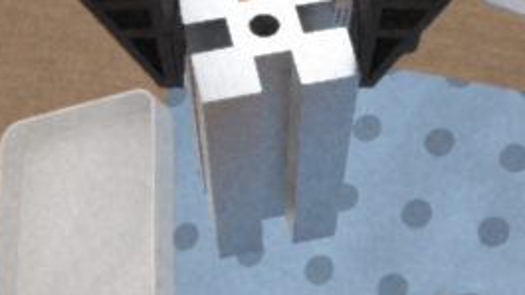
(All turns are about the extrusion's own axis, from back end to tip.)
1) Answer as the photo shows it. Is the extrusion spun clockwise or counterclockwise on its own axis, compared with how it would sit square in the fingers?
counterclockwise
